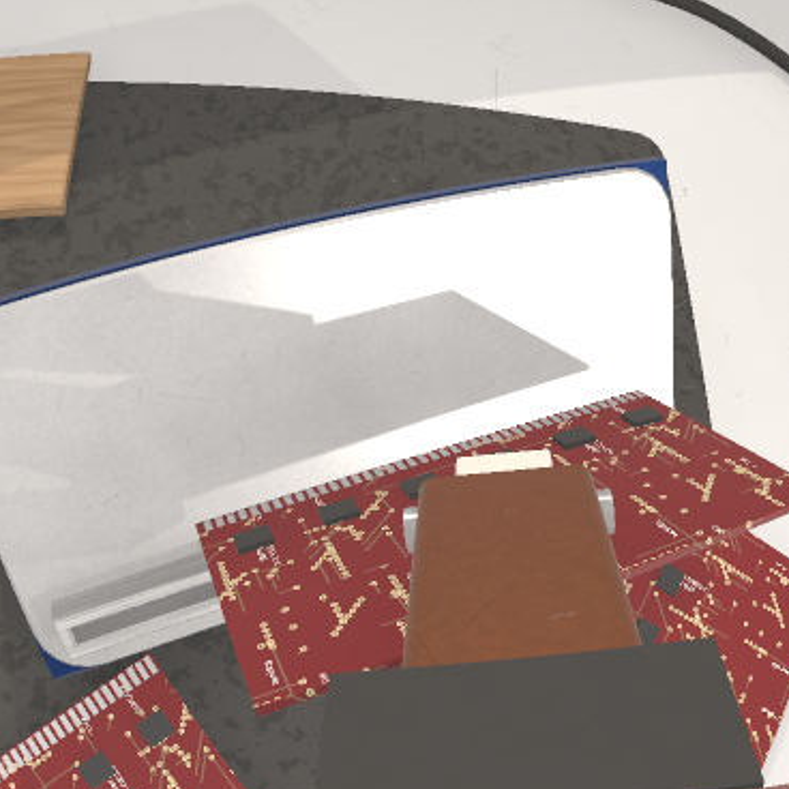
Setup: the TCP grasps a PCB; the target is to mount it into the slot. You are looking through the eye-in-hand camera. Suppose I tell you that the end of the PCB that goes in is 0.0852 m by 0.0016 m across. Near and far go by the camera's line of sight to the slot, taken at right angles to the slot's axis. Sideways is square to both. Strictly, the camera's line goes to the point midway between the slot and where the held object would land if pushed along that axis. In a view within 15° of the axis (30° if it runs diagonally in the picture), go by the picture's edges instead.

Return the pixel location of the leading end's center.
(432, 454)

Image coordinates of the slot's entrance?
(306, 560)

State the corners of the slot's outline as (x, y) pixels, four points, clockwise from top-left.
(72, 630), (521, 479), (523, 495), (79, 645)

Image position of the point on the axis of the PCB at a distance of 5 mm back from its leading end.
(442, 464)

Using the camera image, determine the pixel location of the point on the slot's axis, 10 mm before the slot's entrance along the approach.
(323, 588)

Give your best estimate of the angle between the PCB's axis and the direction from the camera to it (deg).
30.1

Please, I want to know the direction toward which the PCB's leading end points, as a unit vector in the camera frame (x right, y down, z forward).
[-0.47, -0.38, 0.80]

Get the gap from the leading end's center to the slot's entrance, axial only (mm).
1

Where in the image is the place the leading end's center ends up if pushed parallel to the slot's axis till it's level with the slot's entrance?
(429, 451)

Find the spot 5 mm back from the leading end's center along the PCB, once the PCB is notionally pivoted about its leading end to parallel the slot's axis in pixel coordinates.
(443, 464)

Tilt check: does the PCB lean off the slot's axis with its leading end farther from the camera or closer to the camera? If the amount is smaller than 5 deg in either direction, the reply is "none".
none

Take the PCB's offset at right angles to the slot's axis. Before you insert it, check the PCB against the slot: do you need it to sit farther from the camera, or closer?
Farther

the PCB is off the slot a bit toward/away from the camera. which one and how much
toward, 2 mm

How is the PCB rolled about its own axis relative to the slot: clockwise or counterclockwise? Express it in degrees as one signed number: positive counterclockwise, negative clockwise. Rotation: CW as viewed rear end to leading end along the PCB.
0.4

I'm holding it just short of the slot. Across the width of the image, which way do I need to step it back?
To the left.

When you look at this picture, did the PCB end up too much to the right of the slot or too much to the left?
right

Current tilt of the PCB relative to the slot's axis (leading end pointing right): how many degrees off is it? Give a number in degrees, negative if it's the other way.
0.7
